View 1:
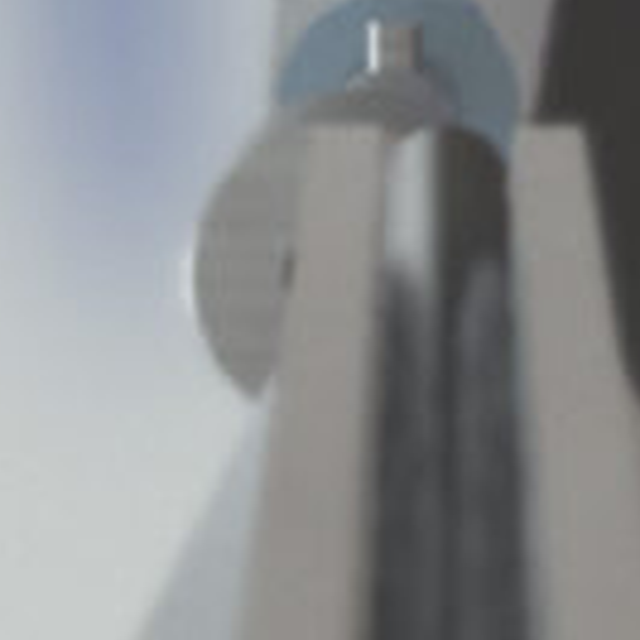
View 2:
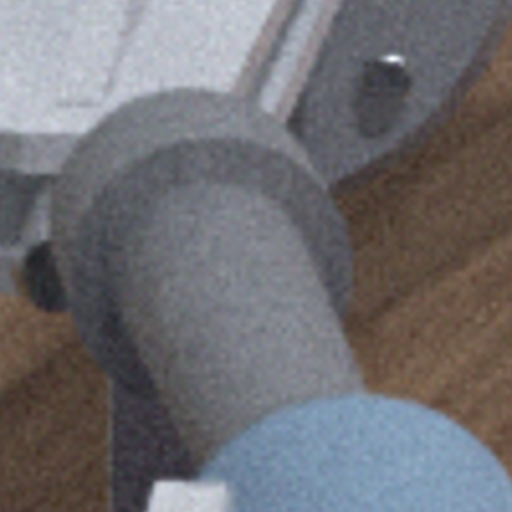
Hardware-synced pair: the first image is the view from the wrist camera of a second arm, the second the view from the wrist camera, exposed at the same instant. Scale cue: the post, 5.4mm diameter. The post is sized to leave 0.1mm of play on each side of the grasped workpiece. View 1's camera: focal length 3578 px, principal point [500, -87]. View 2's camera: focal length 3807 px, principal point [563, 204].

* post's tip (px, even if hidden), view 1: [447, 175]
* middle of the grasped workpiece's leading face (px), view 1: [342, 279]
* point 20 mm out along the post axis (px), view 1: [447, 42]
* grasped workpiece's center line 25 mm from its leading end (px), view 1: [371, 192]
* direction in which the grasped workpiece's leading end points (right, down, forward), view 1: [-0.02, 0.09, -1.00]
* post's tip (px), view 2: [55, 271]
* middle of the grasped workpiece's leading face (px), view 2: [185, 218]
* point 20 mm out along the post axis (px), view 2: [19, 363]
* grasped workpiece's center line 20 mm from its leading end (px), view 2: [232, 321]
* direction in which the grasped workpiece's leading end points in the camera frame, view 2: [-0.21, -0.26, 0.94]
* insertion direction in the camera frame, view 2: [-0.03, -0.23, 0.97]
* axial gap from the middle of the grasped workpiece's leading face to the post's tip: 7.8 mm
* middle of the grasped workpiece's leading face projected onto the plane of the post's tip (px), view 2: [193, 187]
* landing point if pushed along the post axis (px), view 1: [337, 340]
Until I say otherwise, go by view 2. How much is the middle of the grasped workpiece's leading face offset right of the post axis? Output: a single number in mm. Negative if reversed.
8.1
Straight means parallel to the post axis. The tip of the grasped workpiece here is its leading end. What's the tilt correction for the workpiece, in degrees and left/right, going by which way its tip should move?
11° right
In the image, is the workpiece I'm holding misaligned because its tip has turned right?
No
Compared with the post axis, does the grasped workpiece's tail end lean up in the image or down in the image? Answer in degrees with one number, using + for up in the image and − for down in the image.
-2
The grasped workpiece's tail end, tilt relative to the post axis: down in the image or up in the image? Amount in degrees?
2 deg down
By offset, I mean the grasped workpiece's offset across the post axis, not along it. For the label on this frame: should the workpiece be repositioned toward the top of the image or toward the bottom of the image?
Bottom
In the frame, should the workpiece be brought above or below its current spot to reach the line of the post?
Below
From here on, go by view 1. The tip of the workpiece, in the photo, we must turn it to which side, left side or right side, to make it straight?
right
